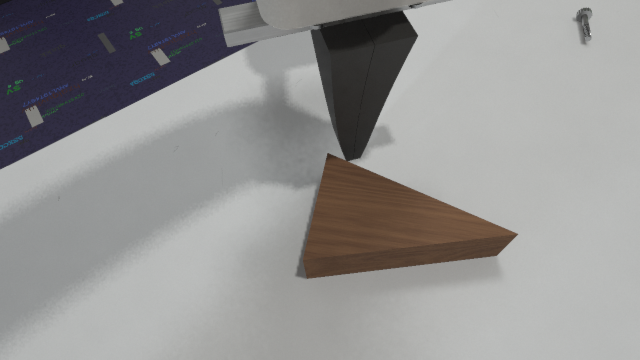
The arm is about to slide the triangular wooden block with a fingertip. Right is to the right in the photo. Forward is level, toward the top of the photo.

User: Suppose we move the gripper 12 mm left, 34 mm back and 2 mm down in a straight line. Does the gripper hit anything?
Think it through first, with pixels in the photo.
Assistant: Path of the gripper's tip: [349, 150] to [327, 208]
Height above the table: 15 mm to 14 mm
After 4 mm, a finger hits the triangular wooden block at [339, 158].
Answer: Yes.
